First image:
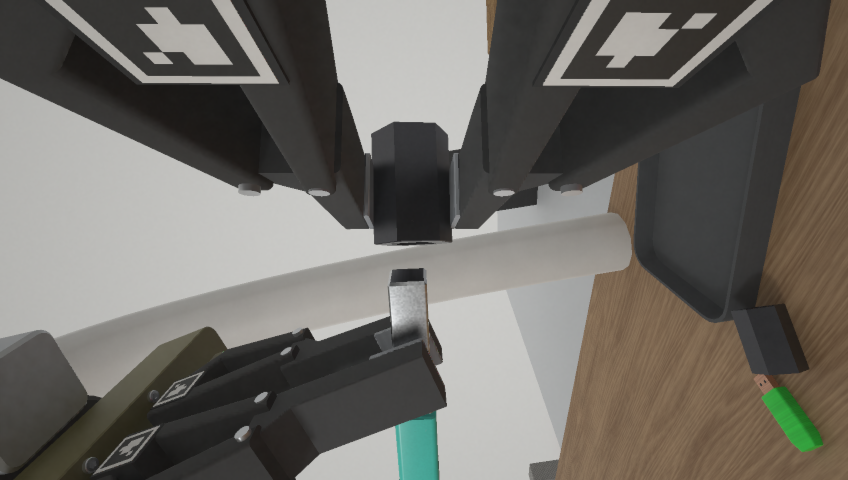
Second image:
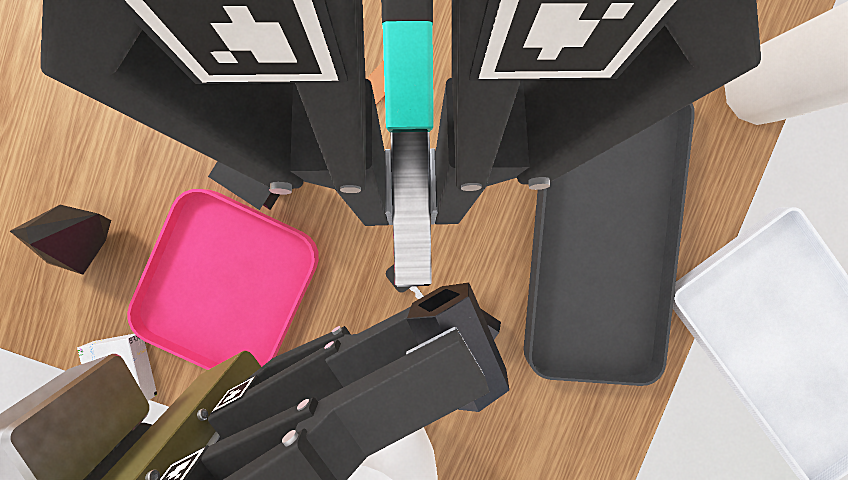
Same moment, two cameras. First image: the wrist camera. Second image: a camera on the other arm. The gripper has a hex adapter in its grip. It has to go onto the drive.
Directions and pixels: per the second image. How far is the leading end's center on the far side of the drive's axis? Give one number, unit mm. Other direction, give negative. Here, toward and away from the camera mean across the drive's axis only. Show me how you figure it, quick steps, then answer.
The second image: leading end at (438, 299), drive at (413, 281)
The first image: leading end at (413, 243), drive at (407, 275)
Let g be the gap along the axis, d the offset away from the second image's camera, and s the offset to the right in the second image
s ≈ 9.1 mm
In the second image it looks 6.7 mm out along the axis: 0.96 g - 0.28 d + 0.01 s = 6.7
In the first image it looks 2.9 mm across the axis (right is positive): 1.0 d + 0.02 s = 2.9
Solving: g = 7.7 mm, d = 2.7 mm
Answer: 2.7
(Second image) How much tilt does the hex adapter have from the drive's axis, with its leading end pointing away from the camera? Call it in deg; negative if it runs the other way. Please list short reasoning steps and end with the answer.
Leading end at (438, 299)
10 mm back along its center line: (449, 323)
If it were straight, that would be at (438, 325)
The difference has a component of 0.2 px further from the camera
At about 1.06 px/mm, that's 0.2 / 1.06 = 0.2 mm
Its rear end leans asin(0.2 / 10) = 1° that way, so its leading end points nearer to the camera
Answer: -1
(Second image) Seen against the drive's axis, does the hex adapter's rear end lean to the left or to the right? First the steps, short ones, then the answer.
Leading end at (438, 299)
10 mm back along its center line: (449, 323)
If it were straight, that would be at (438, 325)
The difference has a component of 10.4 px to the right
At about 2.7 px/mm, that's 10.4 / 2.7 = 3.9 mm
Its rear end leans asin(3.9 / 10) = 23° that way, so its leading end points to the left
Answer: Right
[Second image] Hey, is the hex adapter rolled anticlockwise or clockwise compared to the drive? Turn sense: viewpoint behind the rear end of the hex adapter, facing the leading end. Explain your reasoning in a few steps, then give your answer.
Across its leading end, its midline runs from (408, 317) to (467, 283)
Matched to the drive, that would run from (406, 313) to (471, 285)
So it's rolled about 21° clockwise
Answer: Clockwise
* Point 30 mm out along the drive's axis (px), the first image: (401, 185)
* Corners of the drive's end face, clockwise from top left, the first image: (392, 269), (423, 268), (423, 281), (390, 282)
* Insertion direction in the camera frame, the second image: [-0.02, -0.98, -0.18]
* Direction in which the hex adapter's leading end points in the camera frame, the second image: [-0.40, -0.90, -0.18]
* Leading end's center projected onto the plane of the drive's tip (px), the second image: (438, 279)
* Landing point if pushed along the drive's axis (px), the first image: (414, 264)
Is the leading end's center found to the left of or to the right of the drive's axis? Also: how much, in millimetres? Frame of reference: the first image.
Right, 2.8 mm
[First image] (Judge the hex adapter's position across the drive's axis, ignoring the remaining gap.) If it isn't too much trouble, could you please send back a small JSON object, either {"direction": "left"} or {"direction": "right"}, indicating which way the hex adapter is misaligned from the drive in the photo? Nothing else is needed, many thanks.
{"direction": "right"}
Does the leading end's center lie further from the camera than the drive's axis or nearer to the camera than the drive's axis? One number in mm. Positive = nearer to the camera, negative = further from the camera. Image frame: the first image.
-9.0
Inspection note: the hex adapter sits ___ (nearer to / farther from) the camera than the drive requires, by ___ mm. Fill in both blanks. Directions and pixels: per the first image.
Farther from, 9.0 mm
